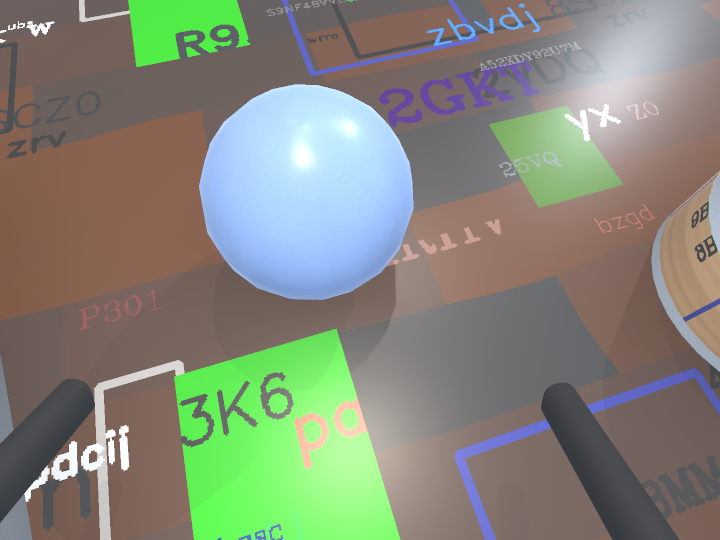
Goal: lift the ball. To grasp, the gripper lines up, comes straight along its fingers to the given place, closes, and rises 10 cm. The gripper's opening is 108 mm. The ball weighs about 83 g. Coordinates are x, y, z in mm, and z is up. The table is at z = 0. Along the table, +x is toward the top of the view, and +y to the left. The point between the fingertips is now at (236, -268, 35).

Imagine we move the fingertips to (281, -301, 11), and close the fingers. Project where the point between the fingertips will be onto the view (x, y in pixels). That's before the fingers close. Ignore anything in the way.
(425, 273)

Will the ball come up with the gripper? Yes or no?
No
